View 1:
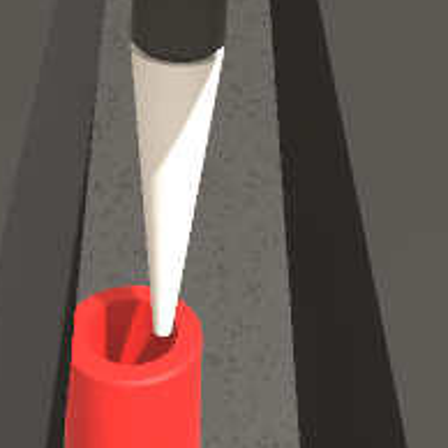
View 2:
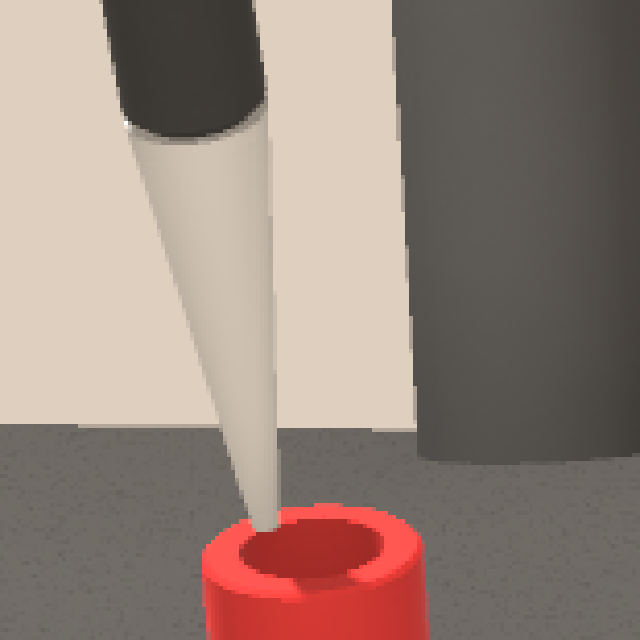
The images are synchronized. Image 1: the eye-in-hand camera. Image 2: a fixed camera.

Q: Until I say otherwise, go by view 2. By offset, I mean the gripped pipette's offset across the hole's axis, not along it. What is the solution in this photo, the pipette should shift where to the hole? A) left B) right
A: B
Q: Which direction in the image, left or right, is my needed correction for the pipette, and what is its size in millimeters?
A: Right, 3.2 mm
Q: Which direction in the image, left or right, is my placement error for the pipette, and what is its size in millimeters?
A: Left, 3.2 mm
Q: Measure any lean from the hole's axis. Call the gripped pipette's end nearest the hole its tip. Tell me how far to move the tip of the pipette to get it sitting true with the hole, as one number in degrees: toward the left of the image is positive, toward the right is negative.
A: 4°
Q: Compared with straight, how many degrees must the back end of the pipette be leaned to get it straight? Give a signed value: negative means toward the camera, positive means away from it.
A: +9°
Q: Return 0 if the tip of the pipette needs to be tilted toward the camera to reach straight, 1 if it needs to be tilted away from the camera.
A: 0
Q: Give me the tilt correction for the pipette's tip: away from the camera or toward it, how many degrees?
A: Toward the camera, 9°
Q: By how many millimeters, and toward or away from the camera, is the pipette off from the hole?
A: 2.0 mm away from the camera.
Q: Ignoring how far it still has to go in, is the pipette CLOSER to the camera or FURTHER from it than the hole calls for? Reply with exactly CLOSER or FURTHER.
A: FURTHER
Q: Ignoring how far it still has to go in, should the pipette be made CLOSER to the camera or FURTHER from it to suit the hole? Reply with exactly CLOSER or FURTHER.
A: CLOSER
